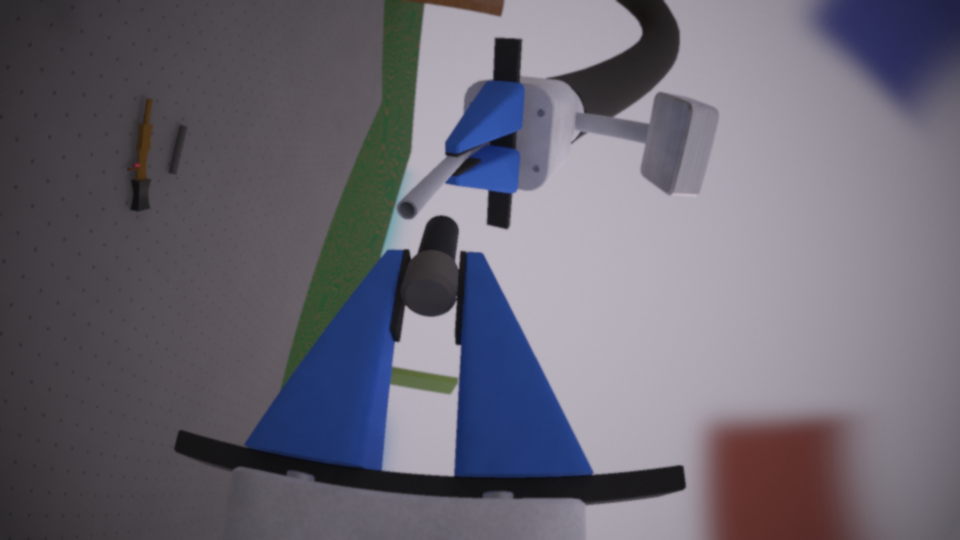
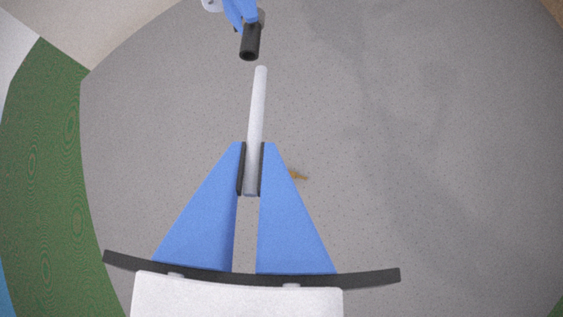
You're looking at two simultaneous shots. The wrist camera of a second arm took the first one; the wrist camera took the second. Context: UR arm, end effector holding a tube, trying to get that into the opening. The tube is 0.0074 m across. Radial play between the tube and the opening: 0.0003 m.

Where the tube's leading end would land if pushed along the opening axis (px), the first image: (405, 211)
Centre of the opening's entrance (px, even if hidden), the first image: (441, 230)
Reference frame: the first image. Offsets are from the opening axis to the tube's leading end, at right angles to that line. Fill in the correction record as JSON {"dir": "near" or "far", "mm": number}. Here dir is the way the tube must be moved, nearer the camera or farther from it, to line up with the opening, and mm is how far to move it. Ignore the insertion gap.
{"dir": "far", "mm": 2.7}
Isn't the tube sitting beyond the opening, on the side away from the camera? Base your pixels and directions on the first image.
No
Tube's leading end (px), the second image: (261, 69)
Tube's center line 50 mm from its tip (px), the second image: (254, 139)
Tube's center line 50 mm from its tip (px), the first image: (448, 166)
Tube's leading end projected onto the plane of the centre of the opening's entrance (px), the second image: (261, 67)
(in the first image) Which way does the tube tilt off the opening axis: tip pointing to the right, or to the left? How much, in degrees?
Left, 11 degrees
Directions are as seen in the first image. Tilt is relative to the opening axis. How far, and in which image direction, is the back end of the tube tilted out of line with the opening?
11° to the right
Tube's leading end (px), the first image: (406, 209)
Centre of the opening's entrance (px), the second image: (248, 55)
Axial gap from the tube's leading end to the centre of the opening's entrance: 1.7 mm
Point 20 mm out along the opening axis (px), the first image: (447, 207)
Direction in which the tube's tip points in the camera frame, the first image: [-0.21, 0.52, -0.83]
